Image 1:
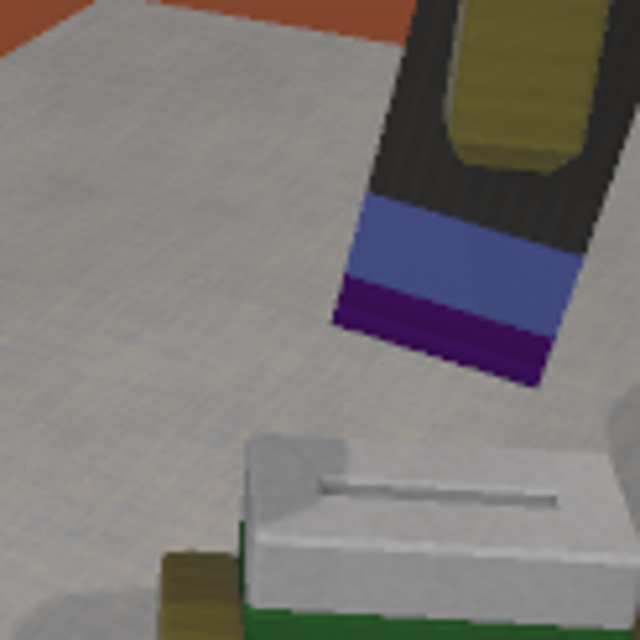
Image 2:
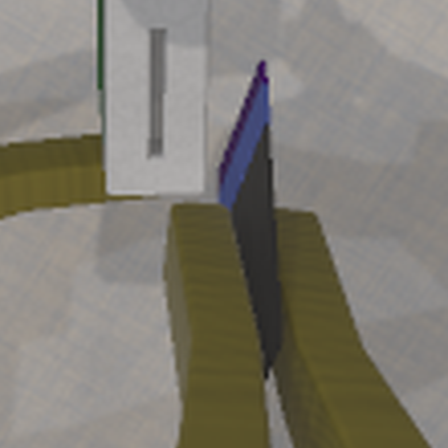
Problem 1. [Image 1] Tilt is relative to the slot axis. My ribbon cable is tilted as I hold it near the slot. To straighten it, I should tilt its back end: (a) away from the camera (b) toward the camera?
a
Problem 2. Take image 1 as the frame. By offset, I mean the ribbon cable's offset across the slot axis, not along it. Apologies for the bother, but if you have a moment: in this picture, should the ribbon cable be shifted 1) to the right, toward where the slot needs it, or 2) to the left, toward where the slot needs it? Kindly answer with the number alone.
1
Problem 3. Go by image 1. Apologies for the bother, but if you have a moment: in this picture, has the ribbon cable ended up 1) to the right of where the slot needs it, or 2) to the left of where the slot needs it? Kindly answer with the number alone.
2
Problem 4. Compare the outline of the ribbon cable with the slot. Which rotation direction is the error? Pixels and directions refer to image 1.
Clockwise
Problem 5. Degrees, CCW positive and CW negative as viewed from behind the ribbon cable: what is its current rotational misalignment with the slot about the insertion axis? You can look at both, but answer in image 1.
-15.8°
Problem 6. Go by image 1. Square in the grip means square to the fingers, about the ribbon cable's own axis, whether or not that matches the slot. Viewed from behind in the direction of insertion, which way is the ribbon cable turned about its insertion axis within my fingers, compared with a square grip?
Clockwise
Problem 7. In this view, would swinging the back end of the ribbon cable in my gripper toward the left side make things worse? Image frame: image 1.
No
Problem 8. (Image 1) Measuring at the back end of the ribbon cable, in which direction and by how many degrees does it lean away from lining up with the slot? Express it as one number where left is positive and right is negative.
-6.7°
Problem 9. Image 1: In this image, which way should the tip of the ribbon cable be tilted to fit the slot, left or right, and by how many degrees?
Right, 6.7 degrees
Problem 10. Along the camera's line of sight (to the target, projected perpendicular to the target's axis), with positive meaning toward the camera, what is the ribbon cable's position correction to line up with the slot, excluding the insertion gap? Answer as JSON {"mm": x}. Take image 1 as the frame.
{"mm": 7.1}
